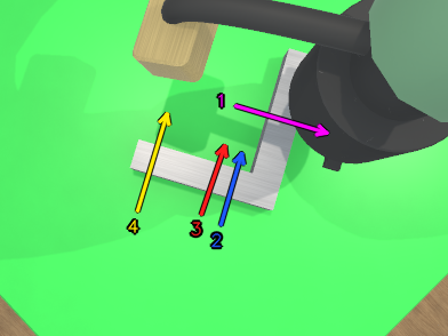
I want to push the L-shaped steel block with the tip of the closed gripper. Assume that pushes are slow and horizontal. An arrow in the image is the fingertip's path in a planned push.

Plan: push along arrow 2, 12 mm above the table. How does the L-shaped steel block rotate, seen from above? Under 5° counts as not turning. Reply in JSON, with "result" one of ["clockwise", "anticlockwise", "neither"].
{"result": "neither"}
